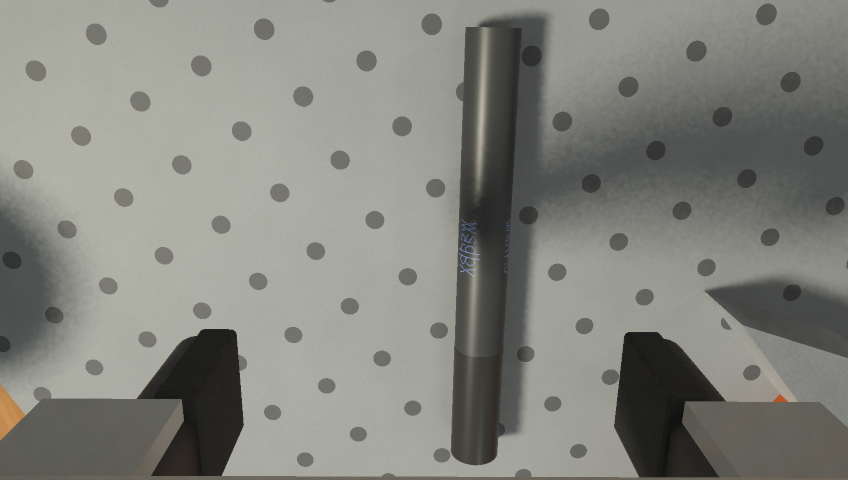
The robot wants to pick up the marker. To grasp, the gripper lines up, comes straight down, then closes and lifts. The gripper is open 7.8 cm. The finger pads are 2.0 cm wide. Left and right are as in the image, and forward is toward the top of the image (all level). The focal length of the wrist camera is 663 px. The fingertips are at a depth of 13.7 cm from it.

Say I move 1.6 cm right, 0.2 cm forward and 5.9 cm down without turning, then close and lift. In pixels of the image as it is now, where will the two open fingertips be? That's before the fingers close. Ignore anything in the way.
(347, 272) and (614, 274)

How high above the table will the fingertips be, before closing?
2.5 cm

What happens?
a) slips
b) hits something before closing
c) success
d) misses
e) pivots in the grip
d

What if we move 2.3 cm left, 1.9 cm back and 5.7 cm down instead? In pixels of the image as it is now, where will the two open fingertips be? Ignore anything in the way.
(215, 341) and (479, 343)

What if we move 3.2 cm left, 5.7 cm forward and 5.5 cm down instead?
(152, 78) and (453, 81)
